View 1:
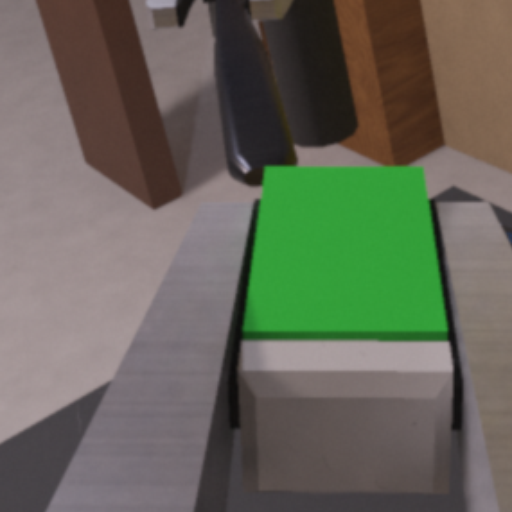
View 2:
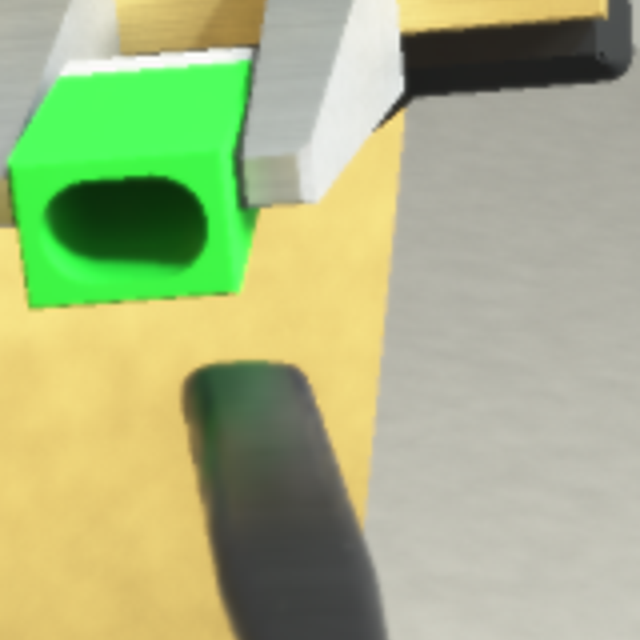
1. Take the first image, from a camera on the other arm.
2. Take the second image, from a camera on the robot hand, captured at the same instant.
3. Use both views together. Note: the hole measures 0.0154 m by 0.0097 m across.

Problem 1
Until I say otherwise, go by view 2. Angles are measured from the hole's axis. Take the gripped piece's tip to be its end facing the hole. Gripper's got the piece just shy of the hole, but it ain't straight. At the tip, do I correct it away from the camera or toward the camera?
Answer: Toward

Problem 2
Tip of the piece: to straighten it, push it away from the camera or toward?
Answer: Toward

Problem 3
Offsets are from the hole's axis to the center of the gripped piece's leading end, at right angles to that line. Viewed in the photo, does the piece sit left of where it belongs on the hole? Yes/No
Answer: No

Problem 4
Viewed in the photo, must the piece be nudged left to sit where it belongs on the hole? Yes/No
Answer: Yes

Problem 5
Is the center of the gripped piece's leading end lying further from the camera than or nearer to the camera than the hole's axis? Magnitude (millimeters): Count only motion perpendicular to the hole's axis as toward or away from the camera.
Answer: Further, 1.9 mm

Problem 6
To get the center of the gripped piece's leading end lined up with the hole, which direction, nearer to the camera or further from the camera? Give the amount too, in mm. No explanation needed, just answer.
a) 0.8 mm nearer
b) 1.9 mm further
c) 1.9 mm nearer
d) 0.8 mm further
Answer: c

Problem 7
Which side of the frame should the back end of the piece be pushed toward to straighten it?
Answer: Left

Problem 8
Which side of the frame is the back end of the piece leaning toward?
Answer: Right

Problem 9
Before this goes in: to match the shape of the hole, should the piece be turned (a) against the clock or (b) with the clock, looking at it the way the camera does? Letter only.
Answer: a

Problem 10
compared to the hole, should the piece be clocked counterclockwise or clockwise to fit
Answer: counterclockwise
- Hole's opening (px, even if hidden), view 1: [344, 214]
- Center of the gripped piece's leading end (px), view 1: [265, 176]
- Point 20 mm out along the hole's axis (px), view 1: [344, 146]
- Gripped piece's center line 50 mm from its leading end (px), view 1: [240, 57]
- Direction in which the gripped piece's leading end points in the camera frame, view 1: [0.12, 0.35, -0.93]
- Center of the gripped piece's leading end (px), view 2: [241, 378]
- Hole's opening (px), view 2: [124, 229]
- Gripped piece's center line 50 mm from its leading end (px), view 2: [306, 618]
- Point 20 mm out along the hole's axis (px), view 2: [97, 294]
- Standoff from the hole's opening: 24.2 mm
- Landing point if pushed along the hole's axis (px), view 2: [259, 292]
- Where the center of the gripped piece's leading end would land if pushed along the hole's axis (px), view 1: [254, 261]

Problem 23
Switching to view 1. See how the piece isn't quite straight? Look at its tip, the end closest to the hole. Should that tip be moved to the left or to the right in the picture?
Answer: Left

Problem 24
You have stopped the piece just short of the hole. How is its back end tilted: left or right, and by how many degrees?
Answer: Left, 9°
